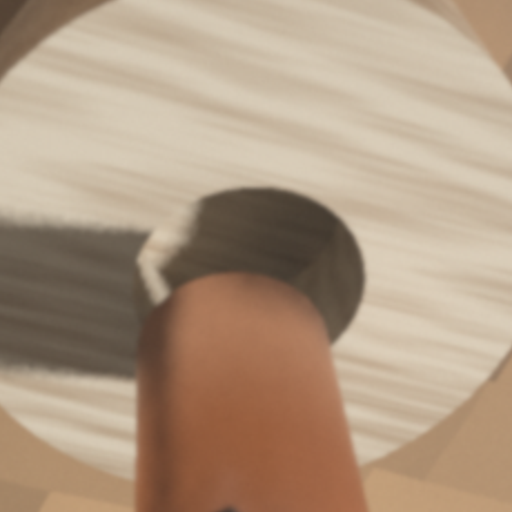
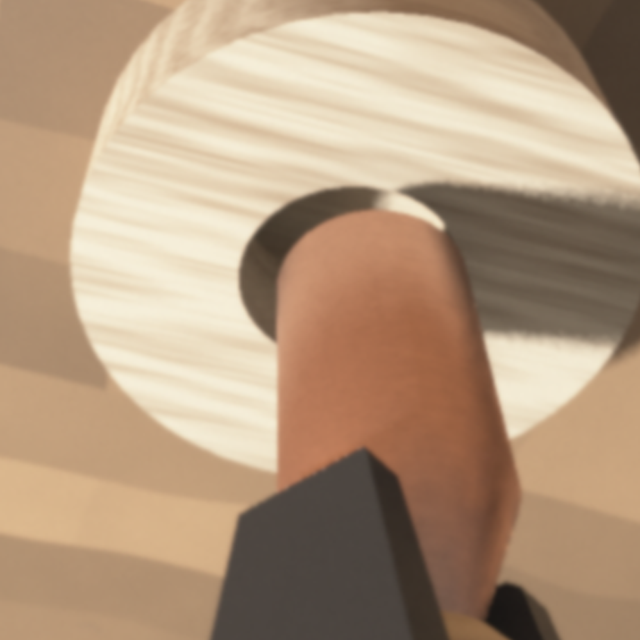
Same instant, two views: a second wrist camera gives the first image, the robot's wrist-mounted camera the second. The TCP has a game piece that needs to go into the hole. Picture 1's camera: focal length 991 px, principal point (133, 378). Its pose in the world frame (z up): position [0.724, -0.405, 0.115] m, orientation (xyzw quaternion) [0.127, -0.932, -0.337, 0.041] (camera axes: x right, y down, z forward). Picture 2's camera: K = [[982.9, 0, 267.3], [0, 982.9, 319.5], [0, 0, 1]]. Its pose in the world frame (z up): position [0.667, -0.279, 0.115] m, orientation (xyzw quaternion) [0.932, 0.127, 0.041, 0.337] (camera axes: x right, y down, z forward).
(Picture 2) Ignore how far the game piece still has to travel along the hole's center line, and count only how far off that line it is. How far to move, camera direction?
3.5 mm away from the camera.
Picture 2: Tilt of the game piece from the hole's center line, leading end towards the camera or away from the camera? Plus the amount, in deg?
0 deg
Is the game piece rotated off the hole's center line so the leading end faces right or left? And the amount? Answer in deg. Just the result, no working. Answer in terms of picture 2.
0 deg
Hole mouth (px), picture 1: (248, 290)
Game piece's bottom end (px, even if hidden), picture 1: (231, 350)
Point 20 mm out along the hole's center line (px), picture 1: (264, 404)
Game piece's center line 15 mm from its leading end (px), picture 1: (241, 441)
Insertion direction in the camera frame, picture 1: [0.01, -0.64, 0.77]
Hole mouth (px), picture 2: (348, 280)
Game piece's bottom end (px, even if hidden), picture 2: (372, 287)
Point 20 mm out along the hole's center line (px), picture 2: (358, 396)
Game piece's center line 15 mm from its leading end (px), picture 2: (382, 377)
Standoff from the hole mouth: 6.3 mm
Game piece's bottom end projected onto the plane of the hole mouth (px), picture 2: (368, 254)
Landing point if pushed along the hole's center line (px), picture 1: (227, 317)
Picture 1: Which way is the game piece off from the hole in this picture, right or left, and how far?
Left, 2.7 mm
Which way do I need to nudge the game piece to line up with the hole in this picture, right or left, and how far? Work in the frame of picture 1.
Right, 2.7 mm
